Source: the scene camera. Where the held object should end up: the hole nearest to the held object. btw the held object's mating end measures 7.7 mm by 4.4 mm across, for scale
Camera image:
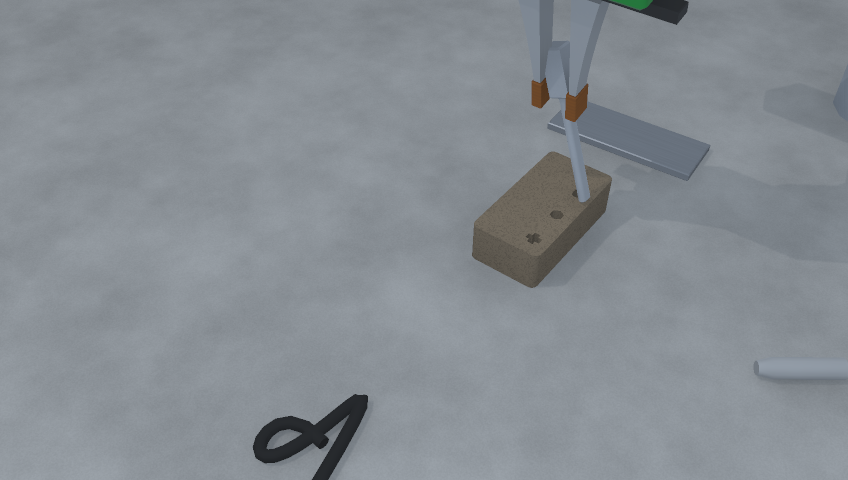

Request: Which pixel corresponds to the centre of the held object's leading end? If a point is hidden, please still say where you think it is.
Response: (584, 199)
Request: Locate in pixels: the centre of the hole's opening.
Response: (578, 192)
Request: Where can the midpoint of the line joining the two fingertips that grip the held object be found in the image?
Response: (559, 106)
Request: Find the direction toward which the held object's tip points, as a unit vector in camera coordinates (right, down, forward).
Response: [0.25, 0.85, 0.46]
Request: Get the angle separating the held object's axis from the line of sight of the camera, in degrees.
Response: 63 deg
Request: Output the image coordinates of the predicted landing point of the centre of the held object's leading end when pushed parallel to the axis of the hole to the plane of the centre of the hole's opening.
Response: (584, 201)
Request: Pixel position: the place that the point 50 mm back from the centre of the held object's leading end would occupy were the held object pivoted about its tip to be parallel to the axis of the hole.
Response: (598, 121)
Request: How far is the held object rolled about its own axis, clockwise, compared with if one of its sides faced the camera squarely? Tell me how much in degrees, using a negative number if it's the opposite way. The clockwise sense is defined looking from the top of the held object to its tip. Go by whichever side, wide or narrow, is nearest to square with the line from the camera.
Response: 34
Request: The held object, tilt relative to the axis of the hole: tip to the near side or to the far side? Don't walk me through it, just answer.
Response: near side
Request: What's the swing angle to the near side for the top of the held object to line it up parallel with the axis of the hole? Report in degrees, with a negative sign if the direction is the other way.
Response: 11
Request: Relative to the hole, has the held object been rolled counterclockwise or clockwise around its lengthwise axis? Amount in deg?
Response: counterclockwise, 1 deg
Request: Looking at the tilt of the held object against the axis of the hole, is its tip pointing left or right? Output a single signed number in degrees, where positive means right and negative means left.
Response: 18
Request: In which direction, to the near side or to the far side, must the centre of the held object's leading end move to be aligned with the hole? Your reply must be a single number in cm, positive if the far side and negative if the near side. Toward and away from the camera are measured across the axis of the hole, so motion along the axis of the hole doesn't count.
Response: 0.61
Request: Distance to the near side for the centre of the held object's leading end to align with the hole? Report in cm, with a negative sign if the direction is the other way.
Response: -0.61
